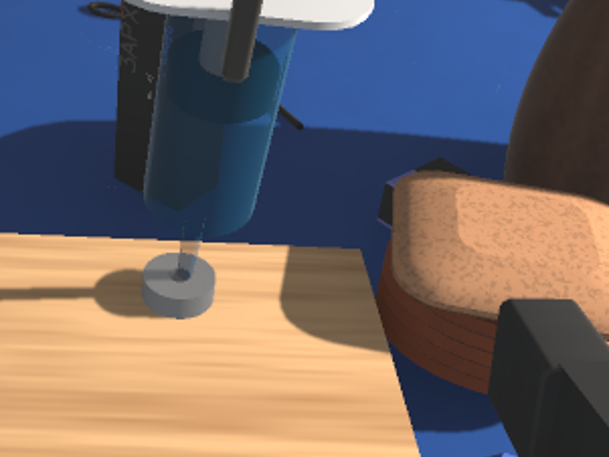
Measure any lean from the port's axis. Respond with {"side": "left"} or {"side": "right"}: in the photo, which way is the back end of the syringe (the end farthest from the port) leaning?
{"side": "right"}

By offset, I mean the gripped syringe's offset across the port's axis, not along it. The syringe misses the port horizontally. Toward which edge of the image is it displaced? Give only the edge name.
right

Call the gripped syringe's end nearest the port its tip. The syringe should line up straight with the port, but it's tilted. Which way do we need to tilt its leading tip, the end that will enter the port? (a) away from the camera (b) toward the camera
b
